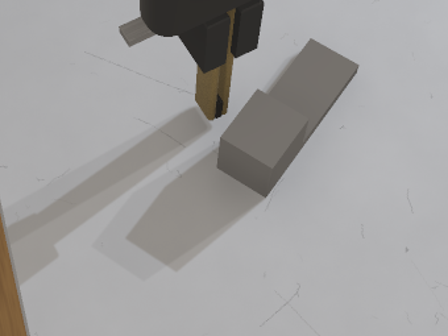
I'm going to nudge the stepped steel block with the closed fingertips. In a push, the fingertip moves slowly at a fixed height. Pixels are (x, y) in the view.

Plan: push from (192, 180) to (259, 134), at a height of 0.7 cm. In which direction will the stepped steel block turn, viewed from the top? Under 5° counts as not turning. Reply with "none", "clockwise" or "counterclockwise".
clockwise
